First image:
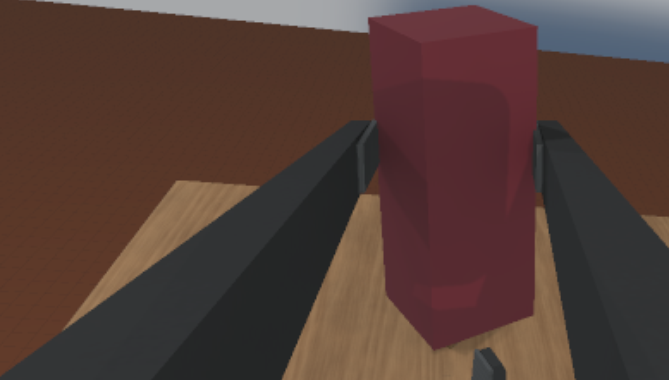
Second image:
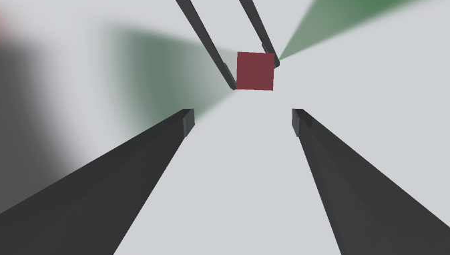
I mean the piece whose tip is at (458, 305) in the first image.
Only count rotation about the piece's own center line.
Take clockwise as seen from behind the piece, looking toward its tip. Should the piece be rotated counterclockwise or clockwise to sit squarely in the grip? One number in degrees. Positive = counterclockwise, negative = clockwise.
-30

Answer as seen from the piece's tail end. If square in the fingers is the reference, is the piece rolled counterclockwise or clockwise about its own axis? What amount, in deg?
30° counterclockwise

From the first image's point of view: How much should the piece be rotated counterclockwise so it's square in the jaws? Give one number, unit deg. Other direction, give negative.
-30

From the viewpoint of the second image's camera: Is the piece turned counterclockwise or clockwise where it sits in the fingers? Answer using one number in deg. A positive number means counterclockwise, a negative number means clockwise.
-30
